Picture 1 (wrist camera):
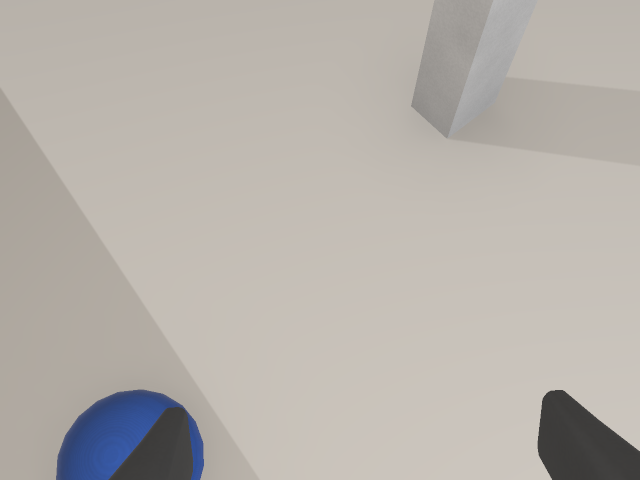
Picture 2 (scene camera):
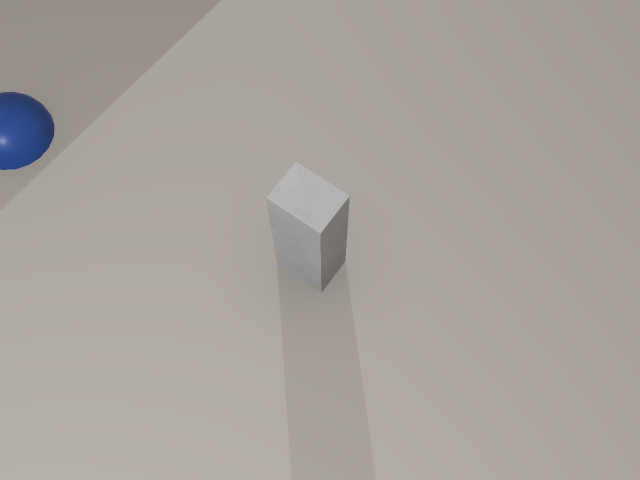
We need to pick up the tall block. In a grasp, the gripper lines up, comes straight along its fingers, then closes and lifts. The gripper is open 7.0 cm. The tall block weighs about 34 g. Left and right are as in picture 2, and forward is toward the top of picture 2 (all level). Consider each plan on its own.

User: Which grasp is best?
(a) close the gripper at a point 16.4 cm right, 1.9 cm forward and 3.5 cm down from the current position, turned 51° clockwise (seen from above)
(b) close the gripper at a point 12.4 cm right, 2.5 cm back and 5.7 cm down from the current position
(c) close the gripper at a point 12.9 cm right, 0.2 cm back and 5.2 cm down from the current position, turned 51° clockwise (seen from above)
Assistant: (c)

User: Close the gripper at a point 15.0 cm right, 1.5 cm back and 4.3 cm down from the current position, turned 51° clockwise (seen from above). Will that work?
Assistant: Yes

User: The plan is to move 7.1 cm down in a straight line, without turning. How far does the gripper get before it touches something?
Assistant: About 6.4 cm

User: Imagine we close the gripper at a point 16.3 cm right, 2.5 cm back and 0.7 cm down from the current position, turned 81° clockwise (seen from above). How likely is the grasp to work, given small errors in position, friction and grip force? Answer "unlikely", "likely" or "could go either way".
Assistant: unlikely

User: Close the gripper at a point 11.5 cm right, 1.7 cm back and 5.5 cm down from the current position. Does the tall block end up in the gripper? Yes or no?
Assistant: No

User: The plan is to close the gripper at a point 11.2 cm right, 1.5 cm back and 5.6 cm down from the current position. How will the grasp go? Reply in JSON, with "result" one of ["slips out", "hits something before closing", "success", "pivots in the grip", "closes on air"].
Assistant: {"result": "closes on air"}

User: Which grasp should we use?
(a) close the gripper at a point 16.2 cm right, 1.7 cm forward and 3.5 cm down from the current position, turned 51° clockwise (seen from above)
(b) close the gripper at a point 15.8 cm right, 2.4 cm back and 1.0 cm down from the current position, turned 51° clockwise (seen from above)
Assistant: (b)

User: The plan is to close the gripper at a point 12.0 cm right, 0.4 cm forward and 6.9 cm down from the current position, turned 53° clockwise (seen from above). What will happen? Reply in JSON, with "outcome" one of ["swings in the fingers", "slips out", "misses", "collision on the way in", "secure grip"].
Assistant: {"outcome": "collision on the way in"}

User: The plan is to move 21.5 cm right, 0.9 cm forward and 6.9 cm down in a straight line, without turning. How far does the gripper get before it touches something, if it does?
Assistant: About 17.1 cm
